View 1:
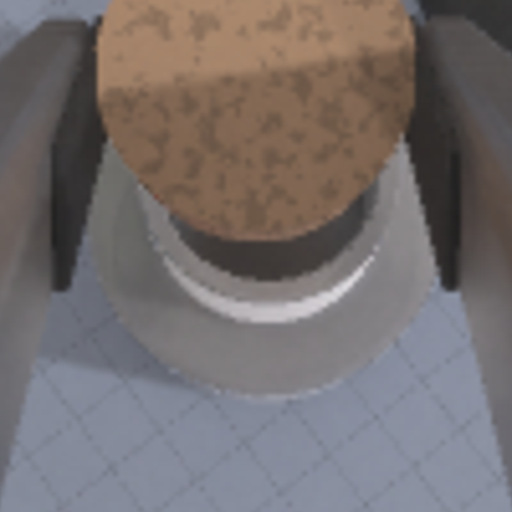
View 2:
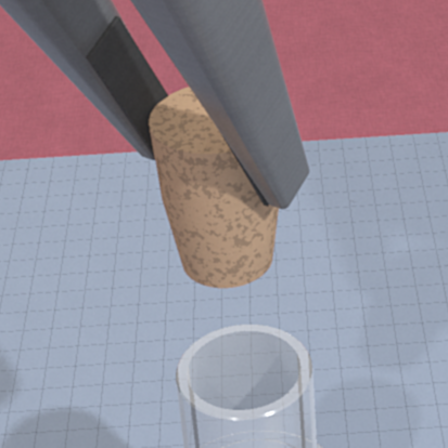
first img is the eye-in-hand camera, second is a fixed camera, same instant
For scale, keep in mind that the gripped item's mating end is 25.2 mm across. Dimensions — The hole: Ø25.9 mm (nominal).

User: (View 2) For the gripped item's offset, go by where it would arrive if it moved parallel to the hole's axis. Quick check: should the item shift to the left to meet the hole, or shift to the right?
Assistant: It should shift to the right.
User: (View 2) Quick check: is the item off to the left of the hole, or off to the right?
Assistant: It's off to the left.
